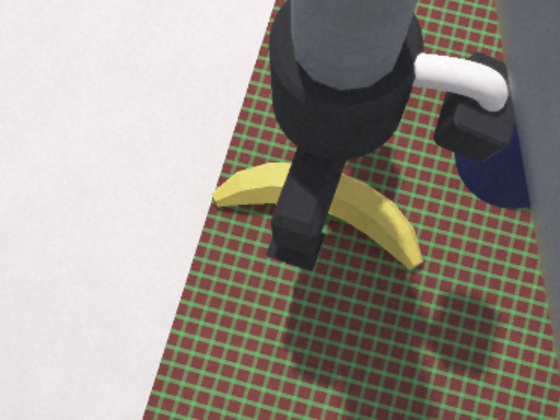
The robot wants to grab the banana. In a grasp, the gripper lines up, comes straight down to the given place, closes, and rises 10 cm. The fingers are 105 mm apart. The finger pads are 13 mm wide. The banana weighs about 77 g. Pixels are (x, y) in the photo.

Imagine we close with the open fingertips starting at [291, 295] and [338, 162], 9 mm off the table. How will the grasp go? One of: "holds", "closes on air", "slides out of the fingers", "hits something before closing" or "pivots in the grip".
holds
